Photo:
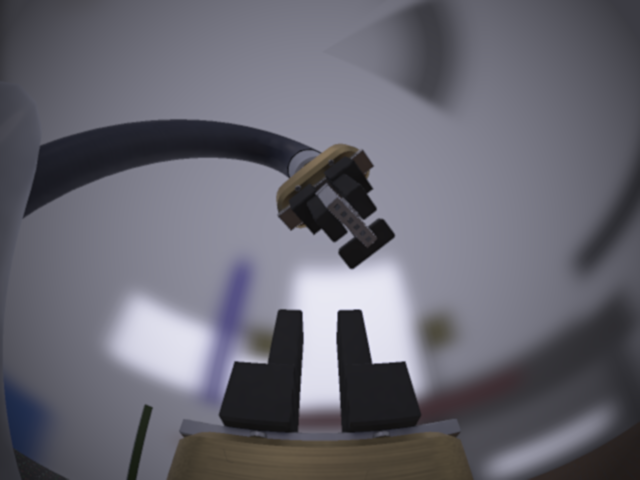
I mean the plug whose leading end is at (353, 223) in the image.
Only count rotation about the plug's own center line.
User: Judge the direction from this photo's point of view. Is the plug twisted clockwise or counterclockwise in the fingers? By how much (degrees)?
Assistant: counterclockwise, 6°
